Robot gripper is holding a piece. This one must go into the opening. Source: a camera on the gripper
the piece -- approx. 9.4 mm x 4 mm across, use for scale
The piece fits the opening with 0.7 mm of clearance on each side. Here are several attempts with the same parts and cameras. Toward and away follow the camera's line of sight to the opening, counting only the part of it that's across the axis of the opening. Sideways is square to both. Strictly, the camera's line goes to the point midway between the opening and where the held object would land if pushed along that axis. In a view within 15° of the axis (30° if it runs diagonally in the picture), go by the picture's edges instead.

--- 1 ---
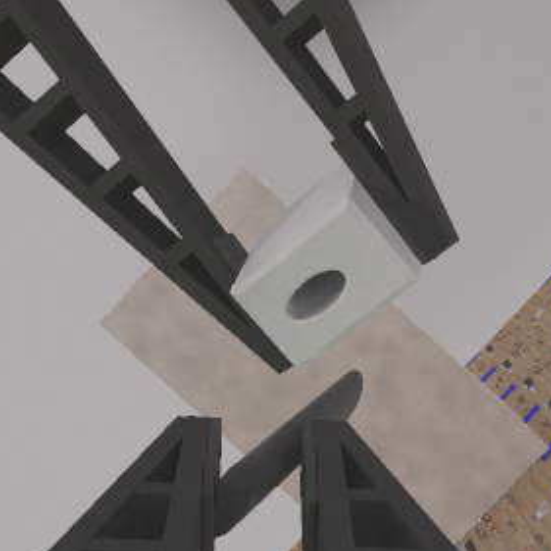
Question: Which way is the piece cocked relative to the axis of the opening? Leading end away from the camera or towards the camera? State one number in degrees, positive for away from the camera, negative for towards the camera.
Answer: +8

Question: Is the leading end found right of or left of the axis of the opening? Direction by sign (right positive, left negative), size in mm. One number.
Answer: +8.2

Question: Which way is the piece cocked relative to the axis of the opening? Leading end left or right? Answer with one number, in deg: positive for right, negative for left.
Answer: +10
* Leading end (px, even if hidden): [345, 398]

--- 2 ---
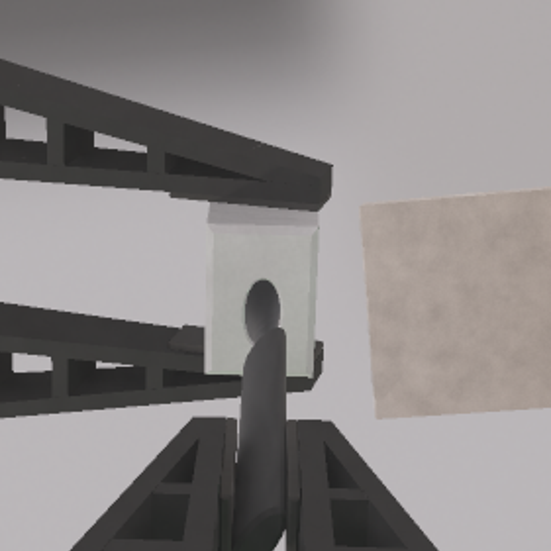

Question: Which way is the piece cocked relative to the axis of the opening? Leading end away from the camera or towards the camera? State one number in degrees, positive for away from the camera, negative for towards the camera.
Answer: 0

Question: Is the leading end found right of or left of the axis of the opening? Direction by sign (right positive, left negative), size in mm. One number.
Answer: +0.5

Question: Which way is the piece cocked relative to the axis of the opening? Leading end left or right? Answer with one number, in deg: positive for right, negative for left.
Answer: 0
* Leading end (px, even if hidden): [264, 352]

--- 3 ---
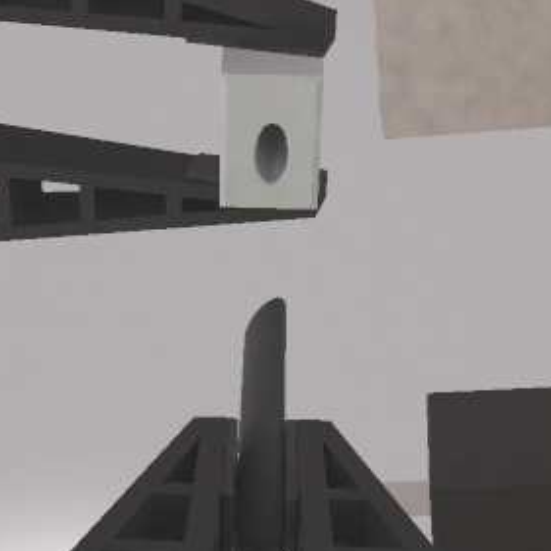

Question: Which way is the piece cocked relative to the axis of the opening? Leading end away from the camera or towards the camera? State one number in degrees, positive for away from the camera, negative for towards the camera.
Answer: +3

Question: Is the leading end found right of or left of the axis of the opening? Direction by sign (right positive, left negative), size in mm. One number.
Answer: -0.4
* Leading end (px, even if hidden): [265, 321]

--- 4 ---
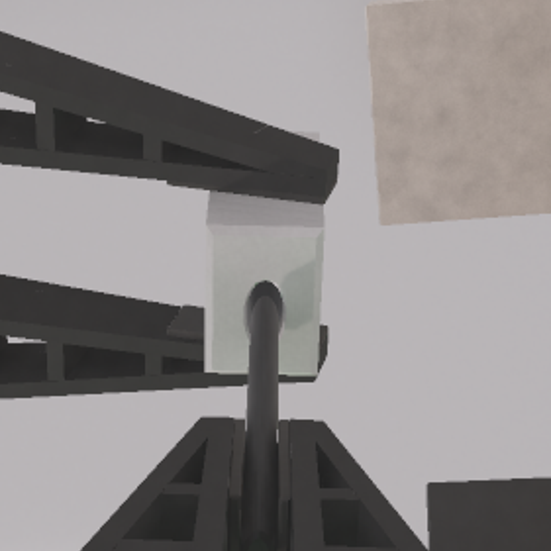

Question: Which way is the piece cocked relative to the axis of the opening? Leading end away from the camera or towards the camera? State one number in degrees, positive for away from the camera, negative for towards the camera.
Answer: 0

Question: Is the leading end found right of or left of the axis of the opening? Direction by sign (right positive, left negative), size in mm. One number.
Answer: 0.0

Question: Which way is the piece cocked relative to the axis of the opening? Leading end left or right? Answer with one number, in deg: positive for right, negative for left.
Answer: 0
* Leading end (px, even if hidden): [264, 323]

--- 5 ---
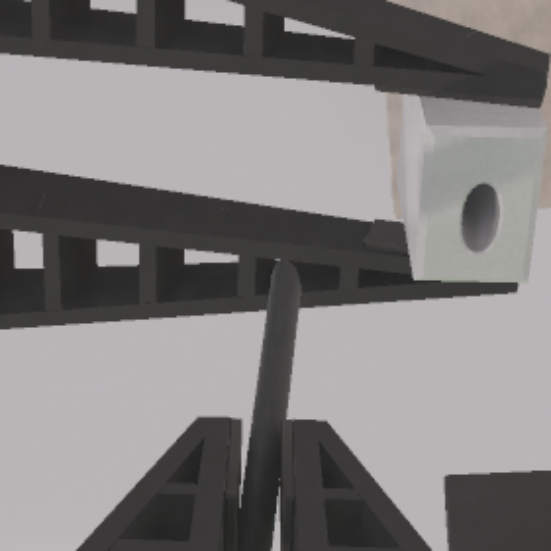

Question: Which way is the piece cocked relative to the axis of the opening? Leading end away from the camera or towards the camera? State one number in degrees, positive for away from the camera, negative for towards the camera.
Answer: -11

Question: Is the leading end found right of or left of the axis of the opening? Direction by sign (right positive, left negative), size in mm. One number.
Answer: -28.0

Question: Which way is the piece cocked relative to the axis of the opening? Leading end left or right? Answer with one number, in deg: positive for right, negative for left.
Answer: +6
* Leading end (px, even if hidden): [286, 283]

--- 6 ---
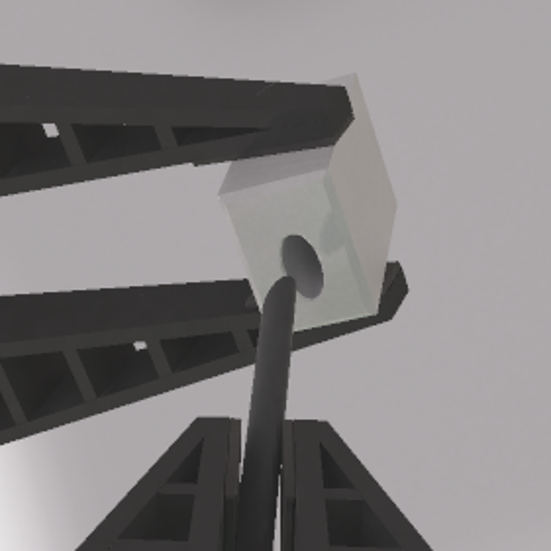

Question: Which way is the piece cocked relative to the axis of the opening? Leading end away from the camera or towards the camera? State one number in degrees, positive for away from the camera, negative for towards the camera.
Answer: -3

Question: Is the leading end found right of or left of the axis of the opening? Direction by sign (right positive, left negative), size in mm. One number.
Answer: -1.9

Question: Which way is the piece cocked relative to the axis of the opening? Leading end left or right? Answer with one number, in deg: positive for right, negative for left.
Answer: -6
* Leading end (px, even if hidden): [279, 299]

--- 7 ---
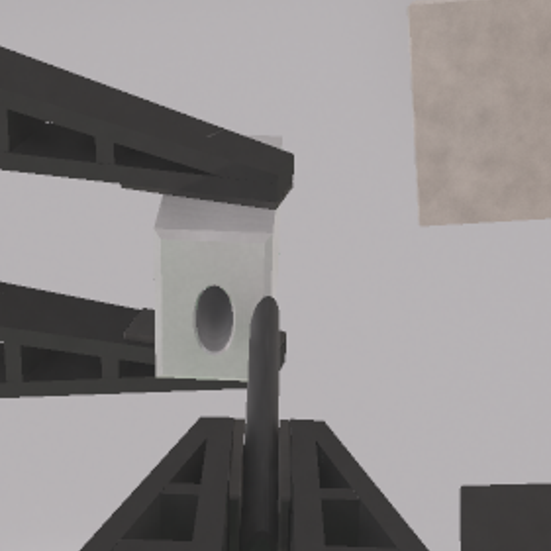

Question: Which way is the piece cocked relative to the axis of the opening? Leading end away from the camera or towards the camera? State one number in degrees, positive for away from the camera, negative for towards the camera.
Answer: 0

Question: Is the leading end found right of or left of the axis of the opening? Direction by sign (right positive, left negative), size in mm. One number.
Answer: +7.2

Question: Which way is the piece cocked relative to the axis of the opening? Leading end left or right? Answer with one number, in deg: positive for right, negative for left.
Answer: -2
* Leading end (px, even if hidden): [264, 323]

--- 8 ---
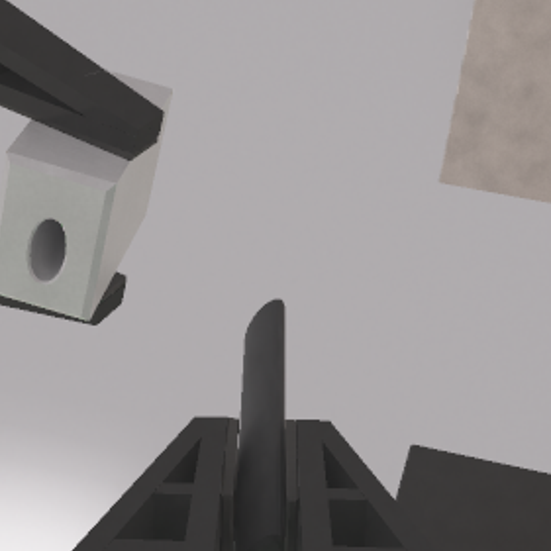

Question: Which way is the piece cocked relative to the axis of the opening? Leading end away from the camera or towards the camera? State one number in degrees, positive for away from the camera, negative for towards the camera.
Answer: +6

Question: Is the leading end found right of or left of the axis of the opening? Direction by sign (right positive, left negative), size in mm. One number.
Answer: +32.8

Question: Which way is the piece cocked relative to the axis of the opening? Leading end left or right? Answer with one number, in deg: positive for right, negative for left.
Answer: -7
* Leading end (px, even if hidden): [264, 323]
